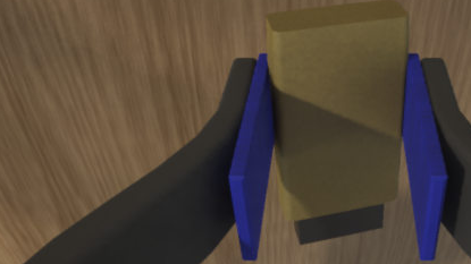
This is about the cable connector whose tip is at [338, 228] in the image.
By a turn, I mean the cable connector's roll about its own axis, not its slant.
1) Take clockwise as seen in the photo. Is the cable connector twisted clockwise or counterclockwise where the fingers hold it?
Counterclockwise
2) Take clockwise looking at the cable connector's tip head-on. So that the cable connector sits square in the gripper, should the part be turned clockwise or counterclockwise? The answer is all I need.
Counterclockwise
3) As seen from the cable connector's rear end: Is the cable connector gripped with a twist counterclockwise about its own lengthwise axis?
Yes
